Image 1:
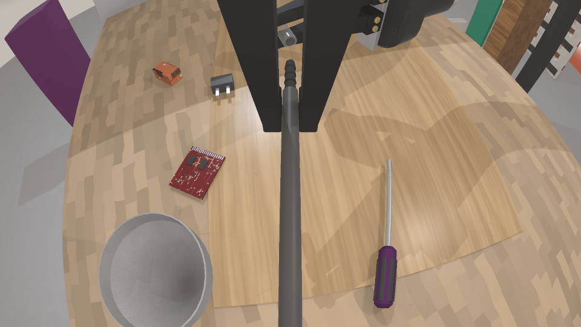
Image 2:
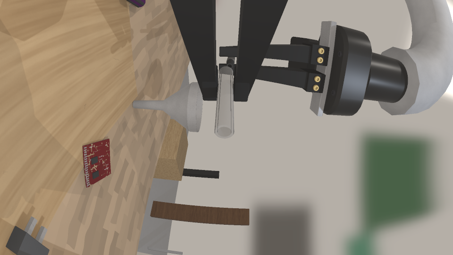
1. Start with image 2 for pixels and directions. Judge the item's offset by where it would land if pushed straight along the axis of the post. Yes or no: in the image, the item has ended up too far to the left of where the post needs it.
Yes
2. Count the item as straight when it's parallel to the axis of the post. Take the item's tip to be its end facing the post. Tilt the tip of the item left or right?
Right
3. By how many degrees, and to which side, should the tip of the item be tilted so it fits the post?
2° to the right
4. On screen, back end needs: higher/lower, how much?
Higher, 19°
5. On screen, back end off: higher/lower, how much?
Lower, 19°
